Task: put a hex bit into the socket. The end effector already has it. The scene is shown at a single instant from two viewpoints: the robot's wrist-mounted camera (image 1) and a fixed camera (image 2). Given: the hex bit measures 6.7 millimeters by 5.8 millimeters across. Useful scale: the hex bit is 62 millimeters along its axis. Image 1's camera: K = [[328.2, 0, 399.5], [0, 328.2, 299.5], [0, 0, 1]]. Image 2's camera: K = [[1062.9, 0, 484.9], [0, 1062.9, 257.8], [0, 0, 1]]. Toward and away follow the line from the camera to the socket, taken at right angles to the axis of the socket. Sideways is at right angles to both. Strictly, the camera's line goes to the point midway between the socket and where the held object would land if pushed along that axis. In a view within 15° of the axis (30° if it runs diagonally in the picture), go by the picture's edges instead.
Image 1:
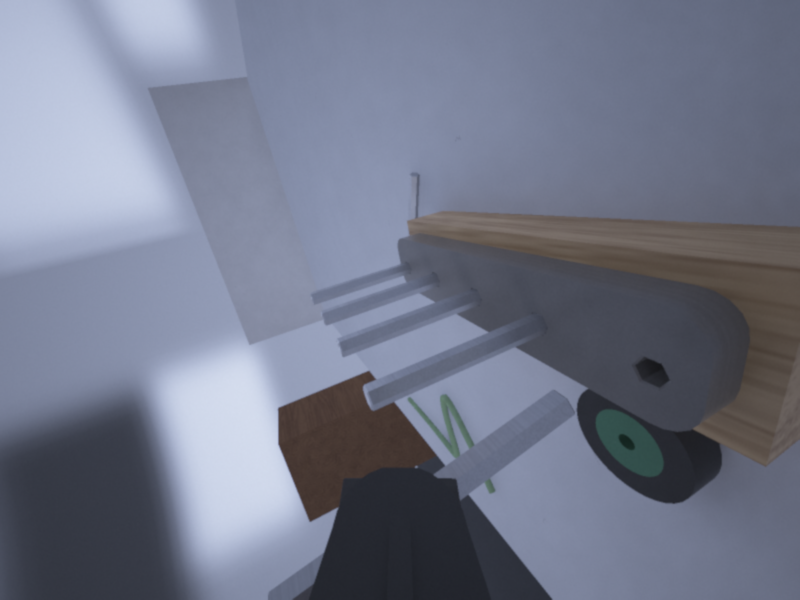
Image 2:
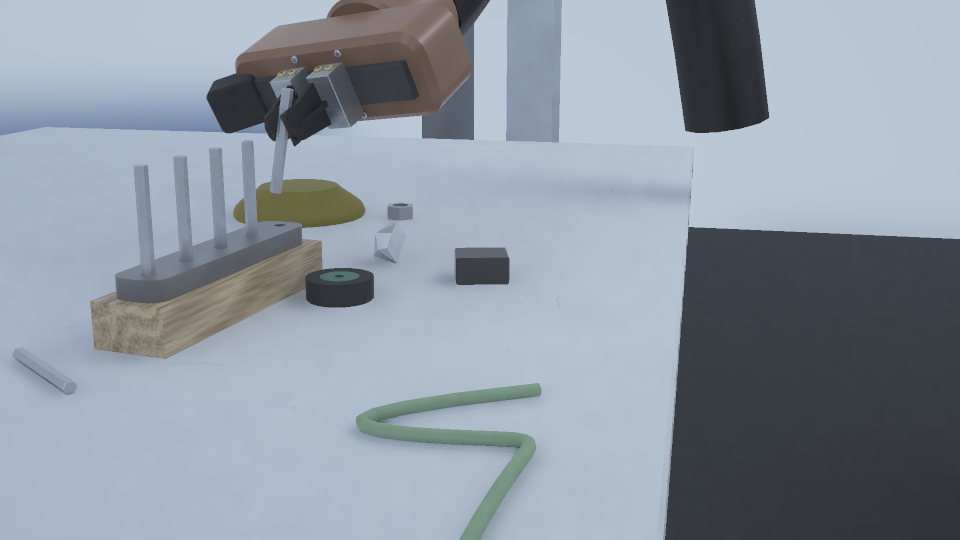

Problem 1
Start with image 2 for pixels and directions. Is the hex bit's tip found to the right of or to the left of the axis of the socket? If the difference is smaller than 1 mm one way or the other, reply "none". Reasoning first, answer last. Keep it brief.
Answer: Tip at [275, 192], socket at [280, 225]
Gap along the axis ≈ 20.3 mm
Pushed straight in, it lands at [276, 226]
Its miss has a component of 3.3 px to the left
Scale that way ≈ 1.71 px/mm
Offset = 3.3 / 1.71 = 1.9 mm
Answer: Left
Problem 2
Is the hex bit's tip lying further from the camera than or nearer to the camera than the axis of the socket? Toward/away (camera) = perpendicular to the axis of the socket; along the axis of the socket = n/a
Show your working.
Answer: Image 2: tip at [275, 192], socket at [280, 225]
Image 1: tip at [562, 402], socket at [650, 373]
Let g be the gap along the axis, d the offset away from image 2's camera, and s the offset to the right in image 2
s ≈ -1.9 mm
In image 2 it looks 19.2 mm out along the axis: 0.98 g + 0.2 d = 19.2
In image 1 it looks 15.9 mm out along the axis: 0.7 g - 0.66 d + 0.27 s = 15.9
Solving: g = 20.3 mm, d = -3.4 mm
Answer: Nearer
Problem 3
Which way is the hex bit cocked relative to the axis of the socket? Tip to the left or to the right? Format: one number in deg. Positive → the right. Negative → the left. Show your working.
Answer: Tip at [275, 192]
50 mm back along its center line: [285, 109]
If it were straight, that would be at [271, 107]
The difference has a component of 13.4 px to the right
At about 1.77 px/mm, that's 13.4 / 1.77 = 7.6 mm
Its back end leans asin(7.6 / 50) = 9° that way, so its tip points to the left
Answer: -9
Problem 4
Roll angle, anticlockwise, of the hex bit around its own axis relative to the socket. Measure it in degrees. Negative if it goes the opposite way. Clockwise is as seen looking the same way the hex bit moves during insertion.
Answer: -4
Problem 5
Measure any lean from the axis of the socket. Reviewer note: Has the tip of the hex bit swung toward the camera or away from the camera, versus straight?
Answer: The tip has swung 6° away from the camera.
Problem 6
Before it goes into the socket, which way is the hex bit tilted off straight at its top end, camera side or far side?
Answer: Camera side
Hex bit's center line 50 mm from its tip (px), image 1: [343, 562]
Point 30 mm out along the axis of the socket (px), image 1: [540, 435]
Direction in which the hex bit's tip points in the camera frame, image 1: [0.85, -0.47, 0.22]
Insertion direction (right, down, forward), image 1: [0.90, -0.32, 0.30]
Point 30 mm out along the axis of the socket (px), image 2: [278, 175]
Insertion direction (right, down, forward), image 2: [0.00, 0.97, 0.24]
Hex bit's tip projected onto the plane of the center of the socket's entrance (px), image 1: [631, 365]
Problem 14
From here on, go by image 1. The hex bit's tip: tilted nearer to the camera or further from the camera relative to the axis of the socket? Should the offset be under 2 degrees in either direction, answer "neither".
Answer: Nearer
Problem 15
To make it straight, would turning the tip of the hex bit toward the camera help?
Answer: No
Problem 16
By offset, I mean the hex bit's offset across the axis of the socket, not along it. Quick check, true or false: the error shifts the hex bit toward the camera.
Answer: False
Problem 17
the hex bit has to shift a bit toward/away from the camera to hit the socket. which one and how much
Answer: toward, 2.5 mm
